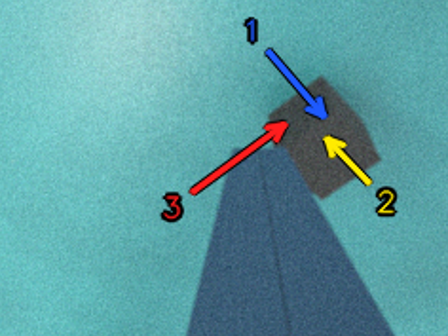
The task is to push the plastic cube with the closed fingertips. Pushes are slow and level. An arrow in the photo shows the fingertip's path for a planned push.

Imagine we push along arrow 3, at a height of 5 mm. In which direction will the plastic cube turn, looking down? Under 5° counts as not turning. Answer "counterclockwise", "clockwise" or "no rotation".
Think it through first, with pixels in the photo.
The push goes from (193, 191) to (283, 124).
In the photo, it goes mostly right.
The center of mass is at (321, 136). Projected to the push's height, it's at (317, 124).
The push's line passes above the center of mass.
Pushing right, above the center of mass, turns it clockwise.
Answer: clockwise
